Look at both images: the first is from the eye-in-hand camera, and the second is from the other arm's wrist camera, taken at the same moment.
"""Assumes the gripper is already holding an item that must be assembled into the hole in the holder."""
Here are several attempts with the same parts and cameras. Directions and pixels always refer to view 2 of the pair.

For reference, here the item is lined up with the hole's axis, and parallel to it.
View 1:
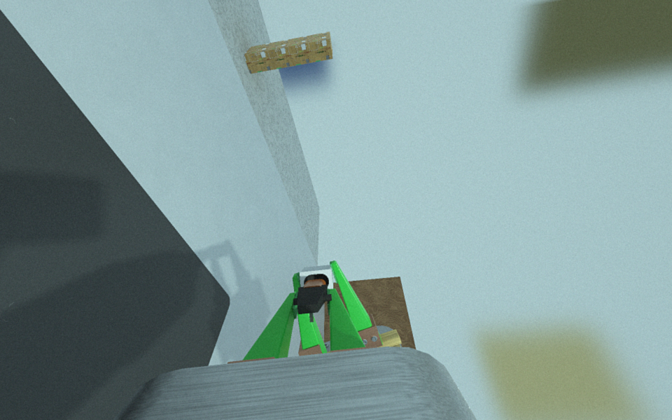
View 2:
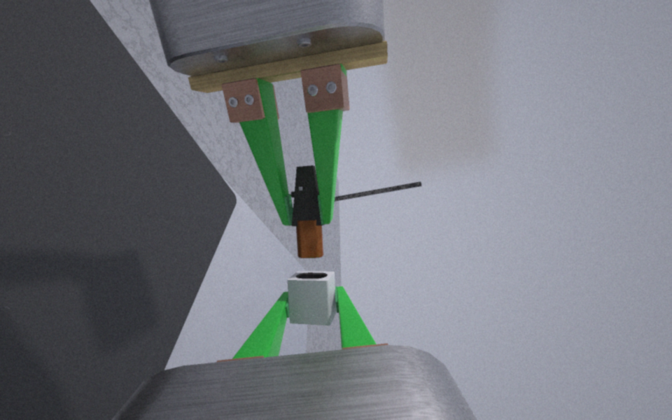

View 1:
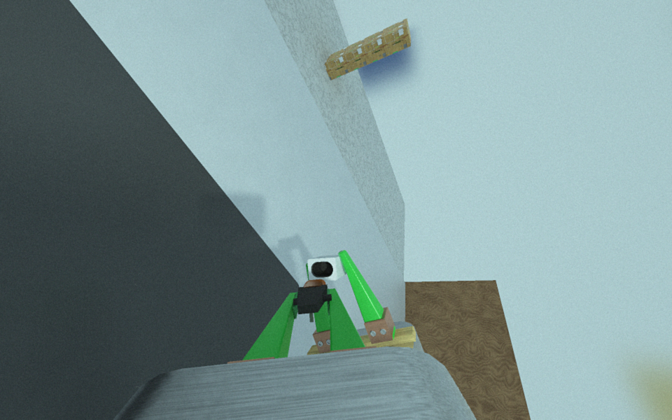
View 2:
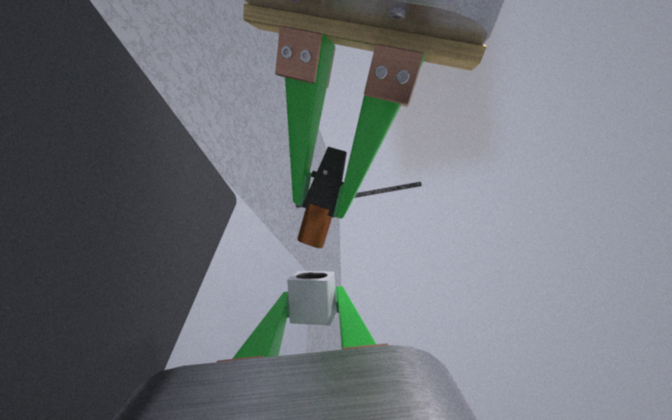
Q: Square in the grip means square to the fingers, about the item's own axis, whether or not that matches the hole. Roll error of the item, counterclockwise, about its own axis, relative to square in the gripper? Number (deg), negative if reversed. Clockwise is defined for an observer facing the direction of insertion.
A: 0
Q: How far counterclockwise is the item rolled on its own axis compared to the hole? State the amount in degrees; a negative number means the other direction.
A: 0
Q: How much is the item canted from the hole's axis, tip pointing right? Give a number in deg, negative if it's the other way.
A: -19
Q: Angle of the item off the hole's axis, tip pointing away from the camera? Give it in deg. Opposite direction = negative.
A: +8
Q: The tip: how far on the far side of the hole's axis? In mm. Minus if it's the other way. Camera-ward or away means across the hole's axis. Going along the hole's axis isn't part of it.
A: -8.4
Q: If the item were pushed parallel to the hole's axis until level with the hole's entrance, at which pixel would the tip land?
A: (312, 280)
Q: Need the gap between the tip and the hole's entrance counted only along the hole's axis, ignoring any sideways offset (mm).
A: 19.7

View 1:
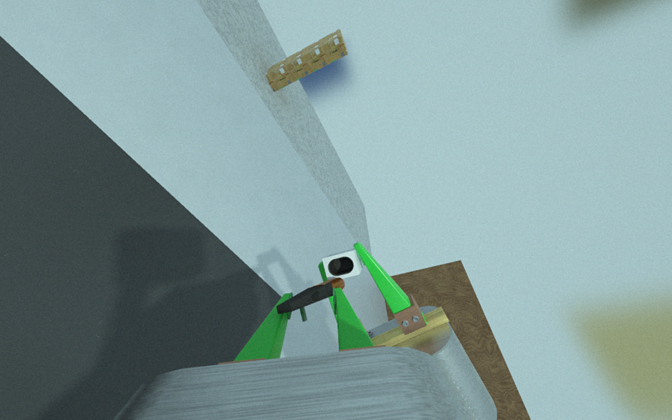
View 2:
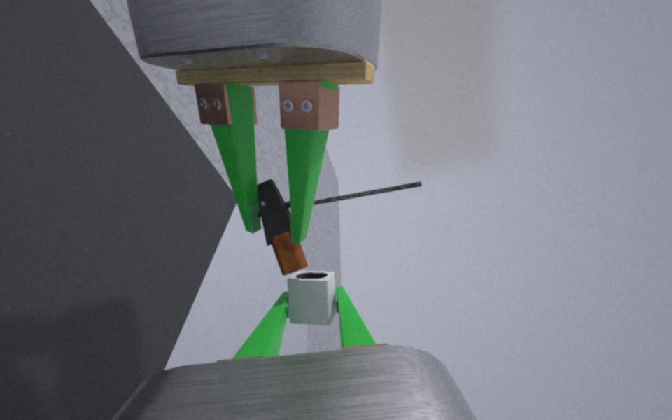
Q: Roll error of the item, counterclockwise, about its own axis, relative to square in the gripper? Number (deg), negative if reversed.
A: +12
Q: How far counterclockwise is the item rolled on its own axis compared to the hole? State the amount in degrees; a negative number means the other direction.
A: +2
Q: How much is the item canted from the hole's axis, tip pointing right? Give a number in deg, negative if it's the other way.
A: +17
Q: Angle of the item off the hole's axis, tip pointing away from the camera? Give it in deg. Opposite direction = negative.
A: -10
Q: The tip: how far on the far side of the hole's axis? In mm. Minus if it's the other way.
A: -7.6
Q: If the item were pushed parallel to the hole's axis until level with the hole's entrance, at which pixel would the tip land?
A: (296, 281)
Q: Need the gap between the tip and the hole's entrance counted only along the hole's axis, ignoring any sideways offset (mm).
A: 5.5

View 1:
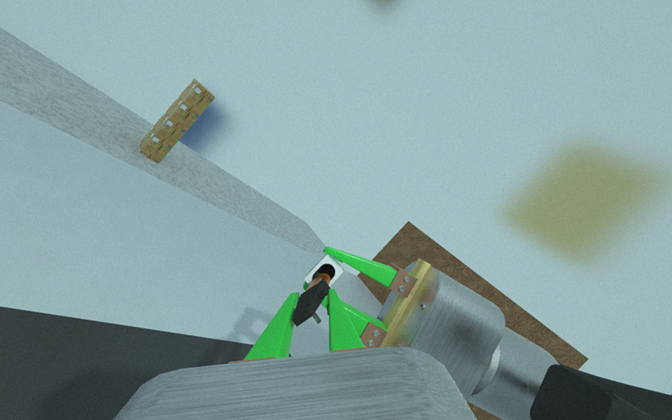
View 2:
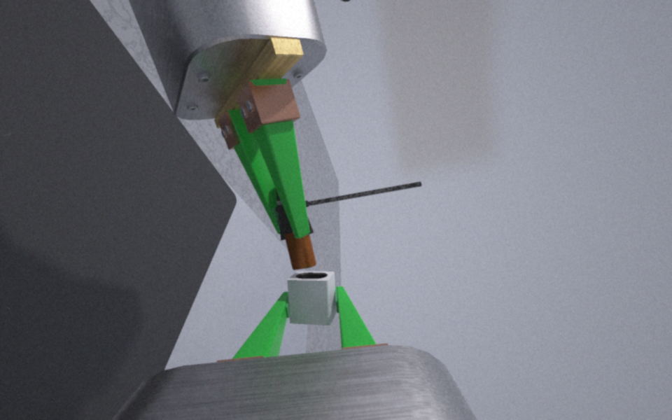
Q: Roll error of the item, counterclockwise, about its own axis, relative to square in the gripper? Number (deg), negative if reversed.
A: +31
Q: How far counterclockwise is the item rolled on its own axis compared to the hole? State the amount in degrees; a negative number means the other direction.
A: -10
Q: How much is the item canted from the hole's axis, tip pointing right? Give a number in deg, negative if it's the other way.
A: +10
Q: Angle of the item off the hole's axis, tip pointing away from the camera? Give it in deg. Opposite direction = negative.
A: -3
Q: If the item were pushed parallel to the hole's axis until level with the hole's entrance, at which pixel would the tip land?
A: (305, 275)
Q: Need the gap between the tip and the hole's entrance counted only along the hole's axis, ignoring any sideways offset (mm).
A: 5.1

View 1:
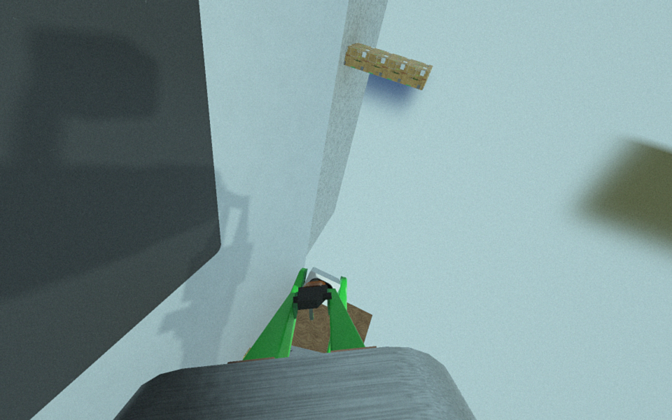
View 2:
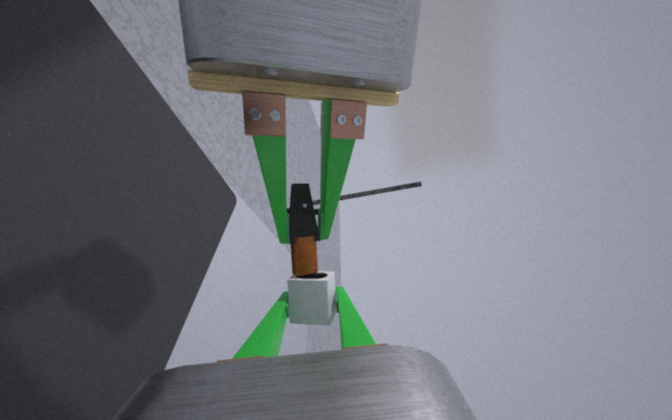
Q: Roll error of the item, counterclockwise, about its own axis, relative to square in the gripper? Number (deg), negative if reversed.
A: 0
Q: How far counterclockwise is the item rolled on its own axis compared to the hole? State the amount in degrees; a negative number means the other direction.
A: +31
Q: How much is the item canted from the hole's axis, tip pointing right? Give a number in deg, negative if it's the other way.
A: 0
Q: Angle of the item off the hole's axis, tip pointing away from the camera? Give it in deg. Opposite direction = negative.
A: -2
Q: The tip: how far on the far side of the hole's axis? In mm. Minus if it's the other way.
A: +1.0
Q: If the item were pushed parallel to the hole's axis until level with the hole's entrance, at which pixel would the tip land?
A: (305, 275)
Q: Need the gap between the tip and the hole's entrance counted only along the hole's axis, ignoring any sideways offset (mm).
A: 1.5

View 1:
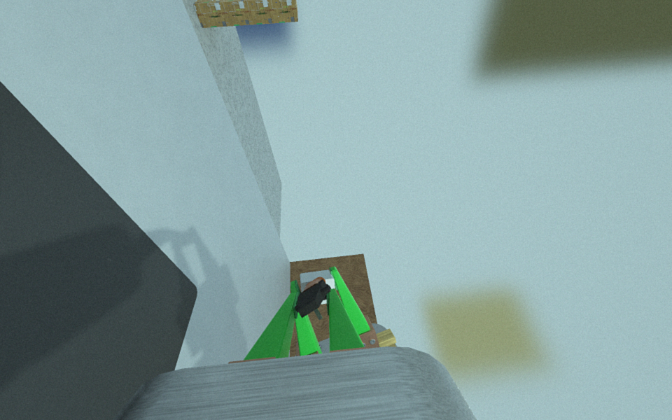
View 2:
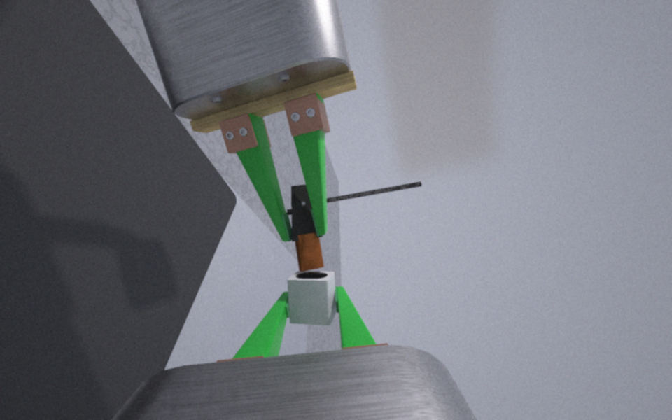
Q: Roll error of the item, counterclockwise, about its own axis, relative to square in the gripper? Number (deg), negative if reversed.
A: +26
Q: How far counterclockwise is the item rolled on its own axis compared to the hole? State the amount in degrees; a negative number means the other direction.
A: +26
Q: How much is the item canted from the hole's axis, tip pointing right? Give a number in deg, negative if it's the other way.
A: +6
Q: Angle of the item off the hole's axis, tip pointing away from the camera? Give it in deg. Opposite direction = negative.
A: -9
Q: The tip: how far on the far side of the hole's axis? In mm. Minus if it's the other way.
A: +6.0
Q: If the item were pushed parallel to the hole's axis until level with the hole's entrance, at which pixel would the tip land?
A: (312, 272)
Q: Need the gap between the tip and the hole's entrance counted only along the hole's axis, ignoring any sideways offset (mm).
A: 2.1
